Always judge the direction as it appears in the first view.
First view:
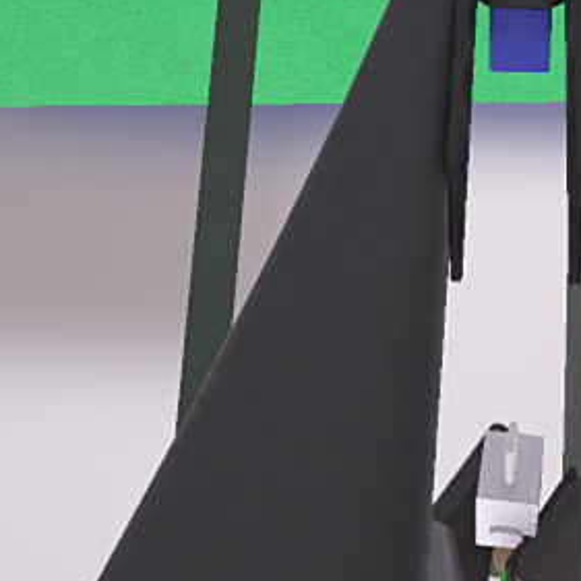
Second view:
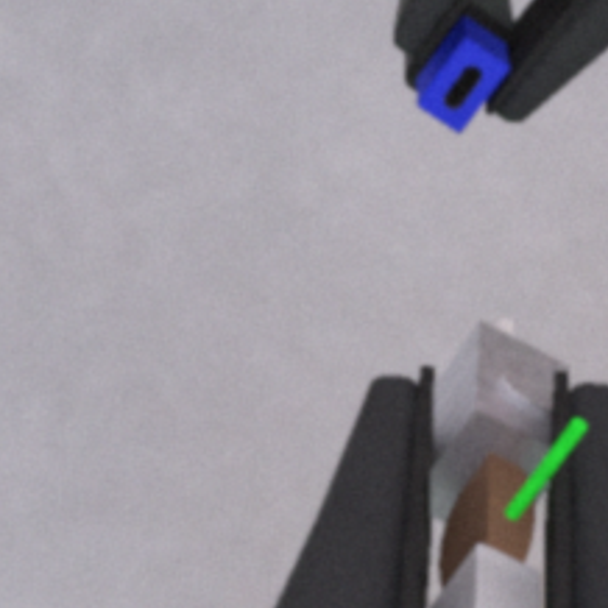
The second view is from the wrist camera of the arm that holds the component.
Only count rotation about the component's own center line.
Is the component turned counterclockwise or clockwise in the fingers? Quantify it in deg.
Counterclockwise, 29.0°

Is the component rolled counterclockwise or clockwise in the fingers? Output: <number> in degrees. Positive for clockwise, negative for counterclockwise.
-29.0
